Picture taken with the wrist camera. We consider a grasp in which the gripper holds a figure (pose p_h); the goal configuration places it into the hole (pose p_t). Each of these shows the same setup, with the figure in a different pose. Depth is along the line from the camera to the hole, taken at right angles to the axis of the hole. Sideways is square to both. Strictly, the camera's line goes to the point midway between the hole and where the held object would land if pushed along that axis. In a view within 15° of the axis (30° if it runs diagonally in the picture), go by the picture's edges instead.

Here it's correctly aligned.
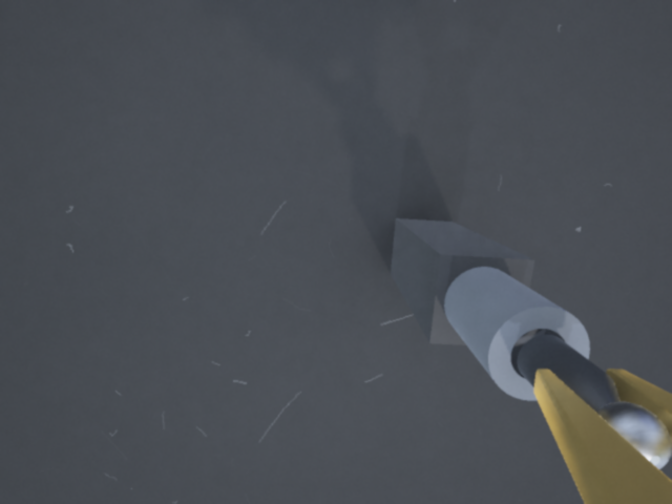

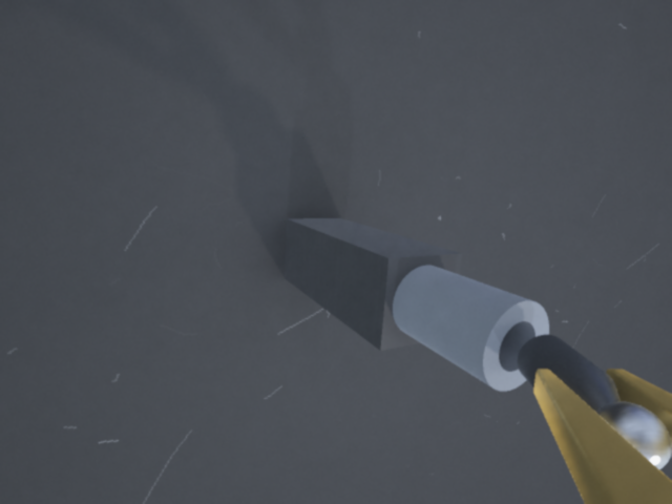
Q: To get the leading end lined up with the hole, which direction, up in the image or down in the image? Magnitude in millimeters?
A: Down, 0.1 mm
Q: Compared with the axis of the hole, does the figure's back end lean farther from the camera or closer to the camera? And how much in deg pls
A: Closer, 24 deg
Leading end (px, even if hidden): (542, 358)
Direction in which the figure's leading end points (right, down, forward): [-0.02, -0.22, 0.98]
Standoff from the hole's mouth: 8.2 mm

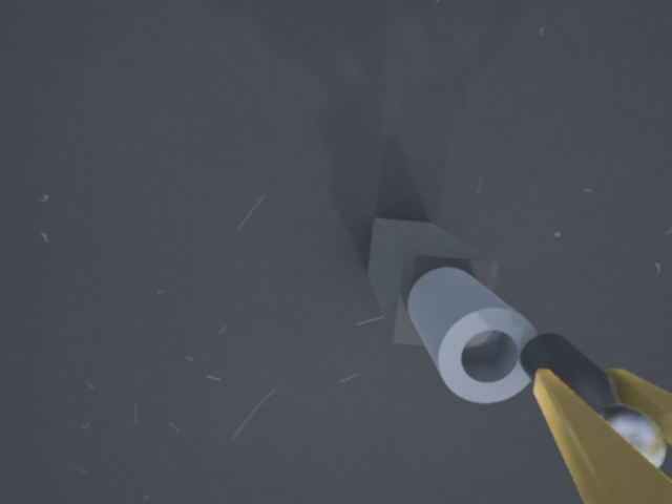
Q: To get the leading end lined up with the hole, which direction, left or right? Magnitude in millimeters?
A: Left, 10.2 mm
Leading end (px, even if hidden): (545, 356)
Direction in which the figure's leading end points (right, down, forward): [0.04, -0.25, 0.97]
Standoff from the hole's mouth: 0.6 mm

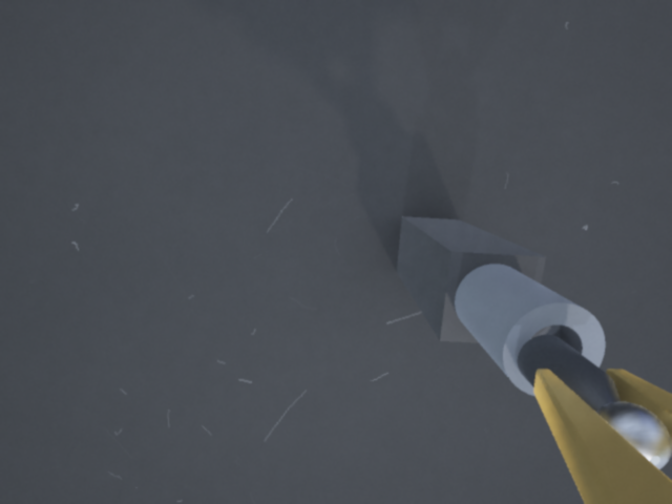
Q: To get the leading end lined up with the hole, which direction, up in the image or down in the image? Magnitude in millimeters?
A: Up, 3.2 mm
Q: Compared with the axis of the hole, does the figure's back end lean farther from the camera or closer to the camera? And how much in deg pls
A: 0 deg
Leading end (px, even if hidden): (542, 358)
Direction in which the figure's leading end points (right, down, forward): [-0.02, -0.22, 0.98]
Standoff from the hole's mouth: 1.1 mm

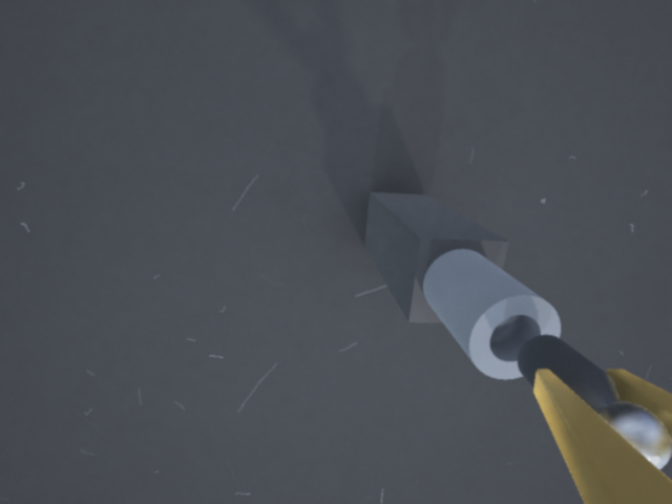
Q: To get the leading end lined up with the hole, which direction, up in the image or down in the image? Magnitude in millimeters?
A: Down, 1.3 mm
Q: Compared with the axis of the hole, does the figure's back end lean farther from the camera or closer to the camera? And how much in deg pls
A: Closer, 8 deg
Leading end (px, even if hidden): (542, 358)
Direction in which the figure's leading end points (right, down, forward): [-0.02, -0.22, 0.98]
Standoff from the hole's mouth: 9.5 mm

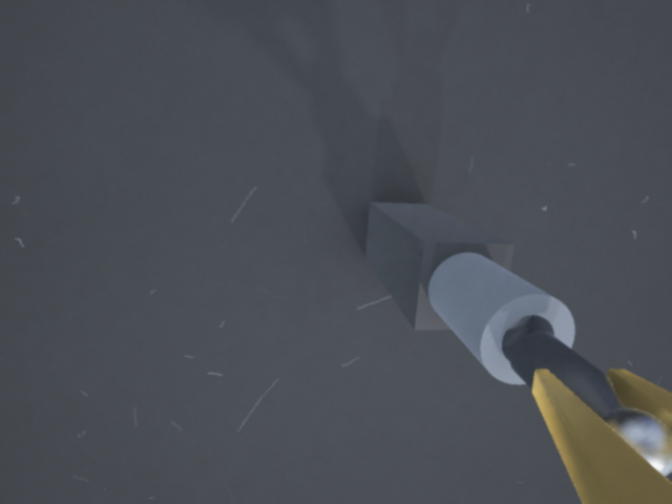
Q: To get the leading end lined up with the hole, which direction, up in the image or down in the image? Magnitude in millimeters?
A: Up, 1.6 mm
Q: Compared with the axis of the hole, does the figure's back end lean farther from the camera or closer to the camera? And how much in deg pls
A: Farther, 4 deg
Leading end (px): (532, 353)
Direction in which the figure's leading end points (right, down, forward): [-0.17, -0.31, 0.94]
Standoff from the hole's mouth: 4.5 mm

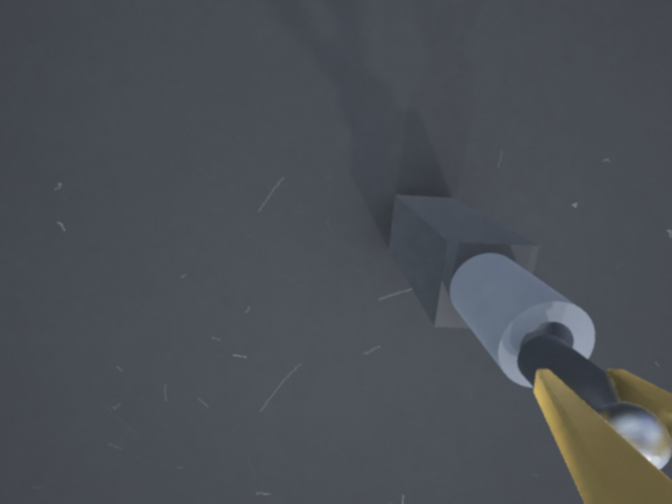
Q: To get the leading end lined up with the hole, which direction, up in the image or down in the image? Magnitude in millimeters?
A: Up, 2.9 mm
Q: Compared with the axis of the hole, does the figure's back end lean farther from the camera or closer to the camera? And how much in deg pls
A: Closer, 5 deg
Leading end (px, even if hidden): (542, 358)
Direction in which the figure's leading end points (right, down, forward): [-0.02, -0.22, 0.98]
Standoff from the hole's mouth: 5.5 mm

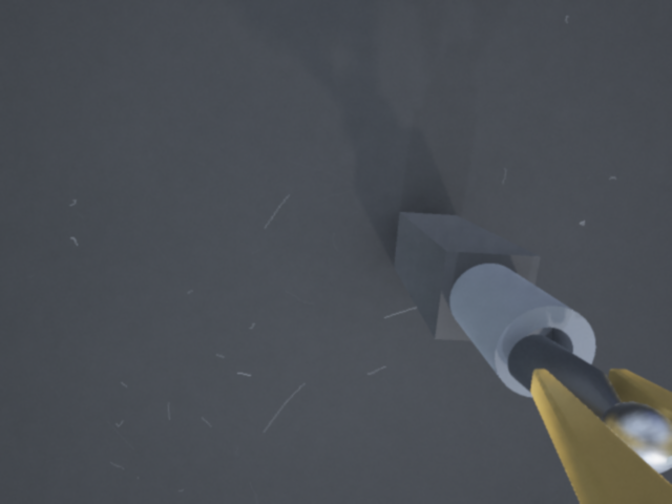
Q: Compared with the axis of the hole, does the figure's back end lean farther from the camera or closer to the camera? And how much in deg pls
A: Farther, 7 deg
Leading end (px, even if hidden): (529, 357)
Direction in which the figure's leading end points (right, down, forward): [-0.19, -0.23, 0.95]
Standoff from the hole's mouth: 2.8 mm
